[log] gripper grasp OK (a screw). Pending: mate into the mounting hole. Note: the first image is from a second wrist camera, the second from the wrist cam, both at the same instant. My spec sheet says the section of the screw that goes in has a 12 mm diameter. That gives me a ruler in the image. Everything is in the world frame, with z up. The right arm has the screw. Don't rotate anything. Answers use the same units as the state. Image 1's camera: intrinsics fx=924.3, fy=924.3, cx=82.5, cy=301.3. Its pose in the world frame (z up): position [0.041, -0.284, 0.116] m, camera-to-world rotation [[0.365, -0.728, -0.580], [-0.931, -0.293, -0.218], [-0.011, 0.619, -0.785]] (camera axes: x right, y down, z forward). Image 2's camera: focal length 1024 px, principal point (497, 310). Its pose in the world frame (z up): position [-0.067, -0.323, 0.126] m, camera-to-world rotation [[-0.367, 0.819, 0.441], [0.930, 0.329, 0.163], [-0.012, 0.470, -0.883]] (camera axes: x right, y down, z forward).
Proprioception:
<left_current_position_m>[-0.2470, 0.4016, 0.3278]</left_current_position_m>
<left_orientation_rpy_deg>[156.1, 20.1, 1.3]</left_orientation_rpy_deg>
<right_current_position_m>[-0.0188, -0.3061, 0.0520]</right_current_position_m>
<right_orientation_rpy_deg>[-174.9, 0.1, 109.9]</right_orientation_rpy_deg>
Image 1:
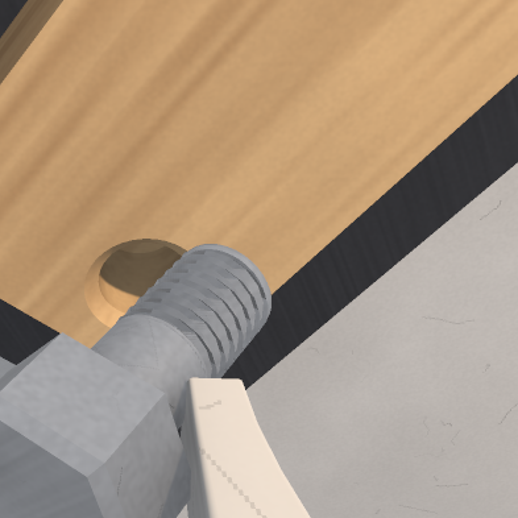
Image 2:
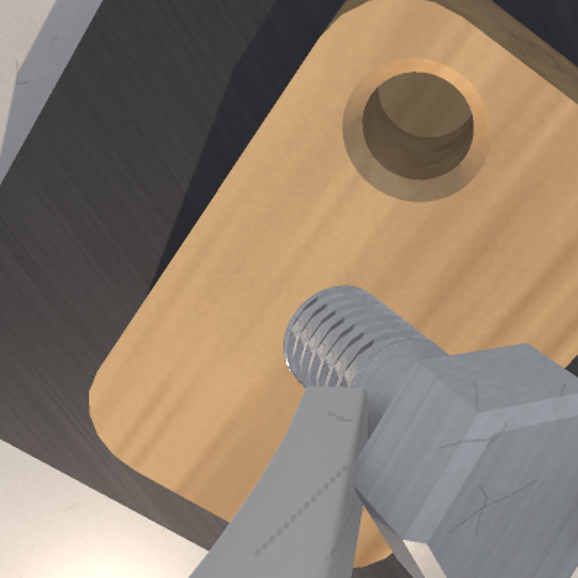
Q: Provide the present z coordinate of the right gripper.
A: 0.0520
